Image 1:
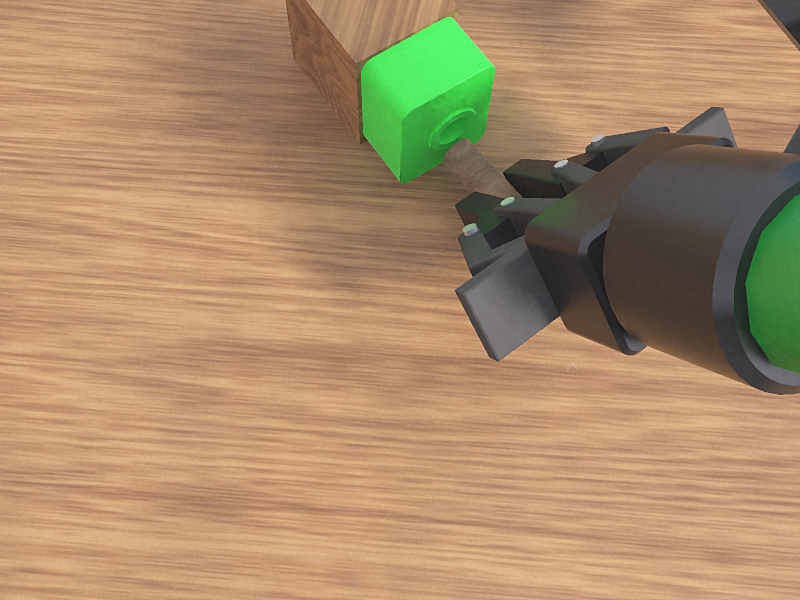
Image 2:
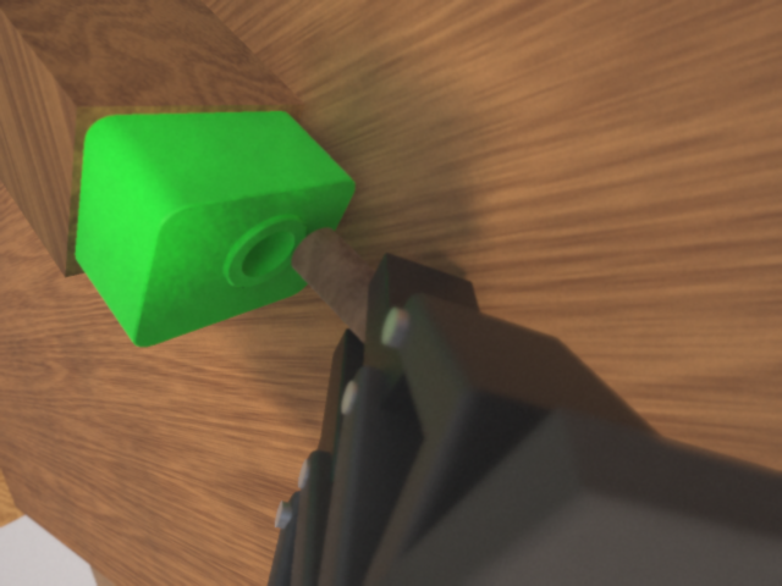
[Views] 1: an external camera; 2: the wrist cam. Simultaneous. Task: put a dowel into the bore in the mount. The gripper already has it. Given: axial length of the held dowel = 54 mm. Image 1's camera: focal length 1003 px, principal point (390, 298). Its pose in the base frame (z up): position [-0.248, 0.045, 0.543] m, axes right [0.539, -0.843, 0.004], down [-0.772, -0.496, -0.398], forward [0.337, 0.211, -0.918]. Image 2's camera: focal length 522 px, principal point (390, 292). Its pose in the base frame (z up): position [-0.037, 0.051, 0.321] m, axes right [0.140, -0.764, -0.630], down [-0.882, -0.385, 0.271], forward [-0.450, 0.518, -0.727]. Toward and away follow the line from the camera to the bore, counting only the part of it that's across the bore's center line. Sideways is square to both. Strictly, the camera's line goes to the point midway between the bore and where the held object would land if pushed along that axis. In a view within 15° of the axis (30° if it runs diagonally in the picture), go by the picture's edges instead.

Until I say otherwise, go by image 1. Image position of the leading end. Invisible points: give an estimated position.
(456, 151)
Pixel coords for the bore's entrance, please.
(453, 130)
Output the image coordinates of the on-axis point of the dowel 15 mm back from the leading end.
(484, 181)
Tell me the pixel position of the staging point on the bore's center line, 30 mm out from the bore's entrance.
(507, 196)
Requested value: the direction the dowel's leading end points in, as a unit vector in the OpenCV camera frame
[-0.61, -0.73, 0.31]
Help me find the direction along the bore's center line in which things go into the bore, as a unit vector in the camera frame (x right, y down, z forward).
[-0.56, -0.76, 0.33]
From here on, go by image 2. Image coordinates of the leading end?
(313, 249)
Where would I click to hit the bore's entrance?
(269, 254)
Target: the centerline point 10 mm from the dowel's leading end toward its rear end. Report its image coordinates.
(344, 280)
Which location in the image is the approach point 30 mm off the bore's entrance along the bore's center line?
(363, 367)
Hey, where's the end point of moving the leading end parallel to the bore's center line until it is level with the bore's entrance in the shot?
(308, 242)
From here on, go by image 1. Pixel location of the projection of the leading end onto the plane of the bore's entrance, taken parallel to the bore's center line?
(452, 146)
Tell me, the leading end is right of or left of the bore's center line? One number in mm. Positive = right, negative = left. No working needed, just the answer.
-3.6
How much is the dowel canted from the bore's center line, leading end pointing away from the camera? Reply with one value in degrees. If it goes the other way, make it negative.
-1.4
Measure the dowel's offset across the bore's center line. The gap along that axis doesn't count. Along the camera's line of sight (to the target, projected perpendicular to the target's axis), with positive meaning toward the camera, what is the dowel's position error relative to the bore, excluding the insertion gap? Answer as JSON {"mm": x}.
{"mm": -9.6}
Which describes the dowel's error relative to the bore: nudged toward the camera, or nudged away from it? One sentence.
It's nudged away from the camera.
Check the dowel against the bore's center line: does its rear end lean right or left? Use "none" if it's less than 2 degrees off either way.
right
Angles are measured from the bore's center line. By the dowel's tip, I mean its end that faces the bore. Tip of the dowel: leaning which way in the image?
Left
